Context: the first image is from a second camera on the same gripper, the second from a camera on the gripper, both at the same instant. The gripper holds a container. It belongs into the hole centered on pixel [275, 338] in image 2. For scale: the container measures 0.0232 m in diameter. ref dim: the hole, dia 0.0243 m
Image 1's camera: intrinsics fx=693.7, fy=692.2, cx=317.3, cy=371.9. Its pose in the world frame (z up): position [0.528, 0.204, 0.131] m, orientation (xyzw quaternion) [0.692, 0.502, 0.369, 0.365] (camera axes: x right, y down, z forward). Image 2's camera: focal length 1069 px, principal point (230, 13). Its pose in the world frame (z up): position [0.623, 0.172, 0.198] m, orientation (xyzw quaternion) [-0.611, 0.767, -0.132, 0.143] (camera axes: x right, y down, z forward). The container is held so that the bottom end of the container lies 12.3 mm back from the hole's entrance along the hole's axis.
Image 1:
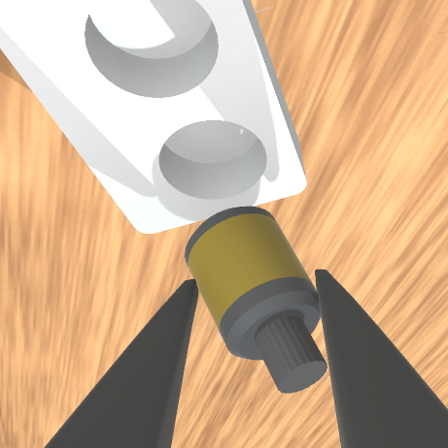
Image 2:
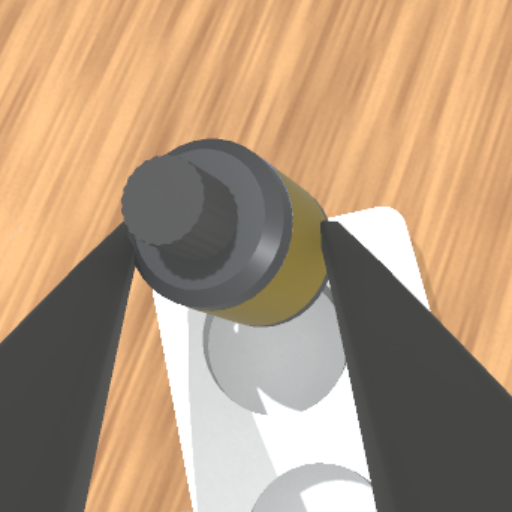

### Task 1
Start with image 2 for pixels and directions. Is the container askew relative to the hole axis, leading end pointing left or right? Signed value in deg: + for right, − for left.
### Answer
17

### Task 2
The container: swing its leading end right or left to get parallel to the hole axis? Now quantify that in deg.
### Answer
17° left

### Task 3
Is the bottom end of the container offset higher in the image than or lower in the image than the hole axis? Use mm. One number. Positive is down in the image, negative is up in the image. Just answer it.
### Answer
-11.8

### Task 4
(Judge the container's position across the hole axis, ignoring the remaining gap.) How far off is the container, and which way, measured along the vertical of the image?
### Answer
11.8 mm toward the top
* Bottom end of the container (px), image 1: (228, 237)
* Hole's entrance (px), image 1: (213, 162)
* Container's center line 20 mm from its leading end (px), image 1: (262, 301)
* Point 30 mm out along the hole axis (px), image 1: (224, 268)
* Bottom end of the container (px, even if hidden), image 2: (267, 253)
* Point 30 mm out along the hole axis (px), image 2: (271, 317)
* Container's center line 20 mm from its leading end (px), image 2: (222, 230)
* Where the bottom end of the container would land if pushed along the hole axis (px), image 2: (269, 265)
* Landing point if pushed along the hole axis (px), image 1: (224, 197)

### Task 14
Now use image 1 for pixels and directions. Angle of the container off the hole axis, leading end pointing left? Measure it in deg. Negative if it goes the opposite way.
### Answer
17

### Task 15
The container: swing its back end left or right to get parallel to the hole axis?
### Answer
Left
